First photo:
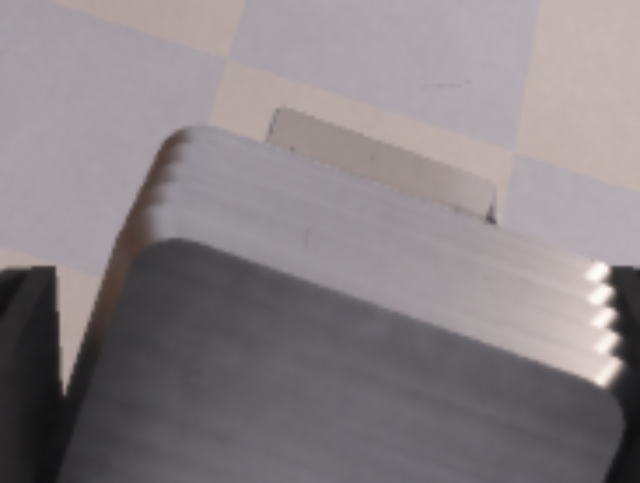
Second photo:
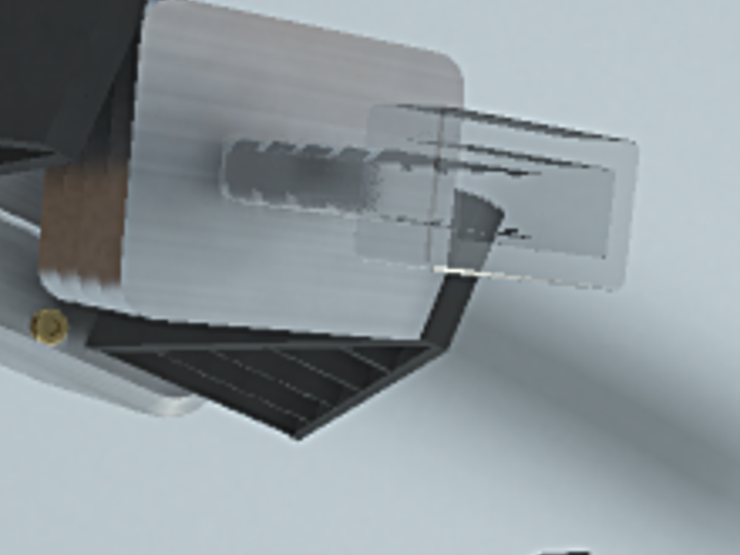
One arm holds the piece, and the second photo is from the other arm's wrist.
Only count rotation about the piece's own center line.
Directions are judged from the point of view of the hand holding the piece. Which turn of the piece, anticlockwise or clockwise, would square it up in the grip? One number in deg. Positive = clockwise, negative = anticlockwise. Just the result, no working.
-19

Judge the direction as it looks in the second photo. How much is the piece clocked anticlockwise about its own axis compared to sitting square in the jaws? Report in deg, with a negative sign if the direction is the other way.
19

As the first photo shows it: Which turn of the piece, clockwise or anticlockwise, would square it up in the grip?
Anticlockwise

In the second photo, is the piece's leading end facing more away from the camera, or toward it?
Toward

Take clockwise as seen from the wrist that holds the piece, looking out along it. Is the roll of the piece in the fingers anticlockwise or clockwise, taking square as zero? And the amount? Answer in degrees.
19° clockwise
